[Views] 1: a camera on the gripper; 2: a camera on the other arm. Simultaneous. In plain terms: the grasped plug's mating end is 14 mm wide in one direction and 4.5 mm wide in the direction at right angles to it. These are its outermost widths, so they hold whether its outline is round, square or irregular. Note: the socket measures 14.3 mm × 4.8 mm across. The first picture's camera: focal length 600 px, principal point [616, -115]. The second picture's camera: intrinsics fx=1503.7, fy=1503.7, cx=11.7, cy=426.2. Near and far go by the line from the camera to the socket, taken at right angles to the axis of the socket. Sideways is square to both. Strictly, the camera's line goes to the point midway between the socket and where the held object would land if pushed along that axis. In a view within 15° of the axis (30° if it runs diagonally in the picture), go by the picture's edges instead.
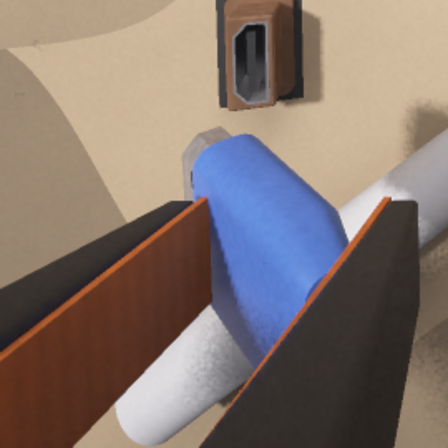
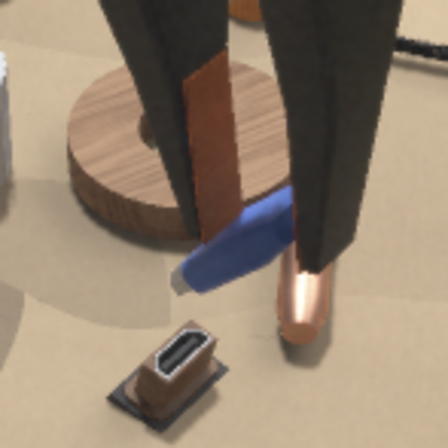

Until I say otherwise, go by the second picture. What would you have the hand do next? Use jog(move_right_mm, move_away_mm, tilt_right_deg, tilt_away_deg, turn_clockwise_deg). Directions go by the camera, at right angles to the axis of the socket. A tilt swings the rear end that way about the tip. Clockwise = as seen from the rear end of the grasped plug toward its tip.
jog(2.3, 4.0, -25, 16, 1)
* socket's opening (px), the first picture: [250, 63]
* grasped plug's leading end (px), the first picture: [203, 181]
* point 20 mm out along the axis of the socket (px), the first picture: [226, 109]
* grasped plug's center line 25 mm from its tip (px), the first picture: [285, 278]
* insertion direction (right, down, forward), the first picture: [-0.38, -0.07, 0.92]
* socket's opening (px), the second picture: [180, 350]
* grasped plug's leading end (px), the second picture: [194, 266]
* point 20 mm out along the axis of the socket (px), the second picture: [198, 292]
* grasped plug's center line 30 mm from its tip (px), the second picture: [282, 223]
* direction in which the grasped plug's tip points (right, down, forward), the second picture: [-0.40, 0.15, 0.90]
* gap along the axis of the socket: 32.0 mm
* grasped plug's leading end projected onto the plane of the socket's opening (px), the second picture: [164, 362]
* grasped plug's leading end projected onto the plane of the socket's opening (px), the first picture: [248, 88]
